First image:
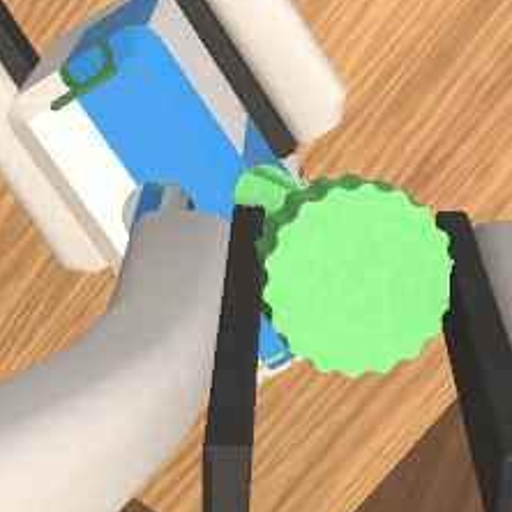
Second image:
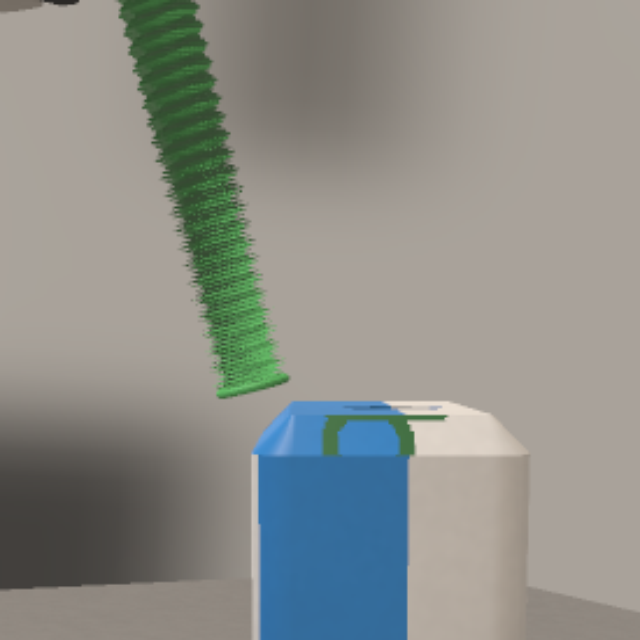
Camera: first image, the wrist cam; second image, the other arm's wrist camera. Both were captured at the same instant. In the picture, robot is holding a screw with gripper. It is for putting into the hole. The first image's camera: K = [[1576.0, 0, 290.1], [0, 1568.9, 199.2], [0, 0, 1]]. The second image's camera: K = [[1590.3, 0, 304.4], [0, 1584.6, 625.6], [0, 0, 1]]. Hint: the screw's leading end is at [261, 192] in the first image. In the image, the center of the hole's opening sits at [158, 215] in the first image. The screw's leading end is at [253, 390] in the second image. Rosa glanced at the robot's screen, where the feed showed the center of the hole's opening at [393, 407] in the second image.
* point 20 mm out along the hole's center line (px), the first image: [135, 303]
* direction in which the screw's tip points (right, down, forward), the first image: [-0.18, -0.15, 0.97]
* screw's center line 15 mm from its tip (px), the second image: [194, 151]
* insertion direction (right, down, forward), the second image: [0.00, 0.99, 0.17]
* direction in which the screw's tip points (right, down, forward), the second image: [0.24, 0.95, 0.20]
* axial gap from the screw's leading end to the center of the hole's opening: 1 mm
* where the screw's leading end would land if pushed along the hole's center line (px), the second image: [254, 406]
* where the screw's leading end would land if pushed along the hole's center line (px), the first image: [262, 188]

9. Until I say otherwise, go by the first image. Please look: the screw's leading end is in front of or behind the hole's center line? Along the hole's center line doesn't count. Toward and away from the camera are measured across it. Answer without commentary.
in front

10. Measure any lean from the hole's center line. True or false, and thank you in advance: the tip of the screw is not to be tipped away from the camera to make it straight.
True

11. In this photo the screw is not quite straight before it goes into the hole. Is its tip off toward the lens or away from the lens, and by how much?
Away from the lens, 11°

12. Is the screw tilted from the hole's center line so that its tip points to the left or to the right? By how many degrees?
9° left
